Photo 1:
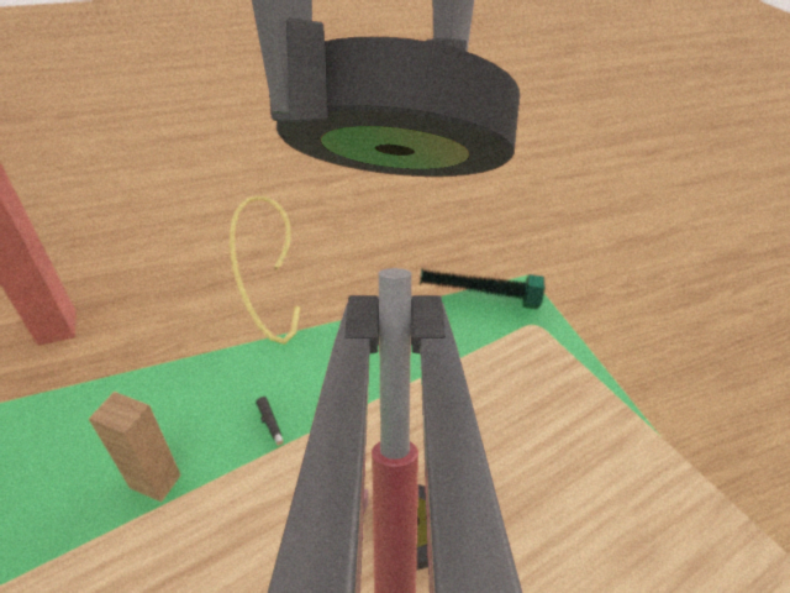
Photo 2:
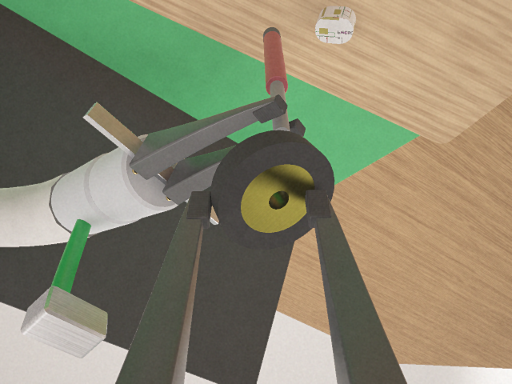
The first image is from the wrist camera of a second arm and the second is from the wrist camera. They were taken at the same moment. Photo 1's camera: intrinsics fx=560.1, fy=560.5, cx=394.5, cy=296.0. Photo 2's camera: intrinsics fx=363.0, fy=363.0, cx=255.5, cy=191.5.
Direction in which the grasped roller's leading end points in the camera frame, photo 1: [-0.10, 1.00, 0.00]
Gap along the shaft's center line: 35.3 mm
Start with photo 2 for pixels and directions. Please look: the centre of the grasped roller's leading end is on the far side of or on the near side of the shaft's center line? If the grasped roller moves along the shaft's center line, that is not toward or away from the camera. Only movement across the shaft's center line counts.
Far side
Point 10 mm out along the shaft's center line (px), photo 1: [394, 239]
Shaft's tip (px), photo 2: [281, 134]
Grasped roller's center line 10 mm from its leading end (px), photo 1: [398, 109]
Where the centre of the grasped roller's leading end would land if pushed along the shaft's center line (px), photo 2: [266, 144]
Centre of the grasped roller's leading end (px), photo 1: [394, 150]
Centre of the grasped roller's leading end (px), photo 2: [267, 184]
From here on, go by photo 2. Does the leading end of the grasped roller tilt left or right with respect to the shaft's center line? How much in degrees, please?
Left, 20°
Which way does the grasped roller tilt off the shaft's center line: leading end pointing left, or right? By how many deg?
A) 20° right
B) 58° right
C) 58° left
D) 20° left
D
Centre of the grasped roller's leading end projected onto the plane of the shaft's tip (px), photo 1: [394, 285]
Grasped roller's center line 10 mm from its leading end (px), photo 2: [275, 195]
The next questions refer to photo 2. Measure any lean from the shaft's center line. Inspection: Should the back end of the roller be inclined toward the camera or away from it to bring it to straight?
The back end should be inclined 6° away from the camera.
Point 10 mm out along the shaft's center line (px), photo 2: [282, 144]
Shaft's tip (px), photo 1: [394, 273]
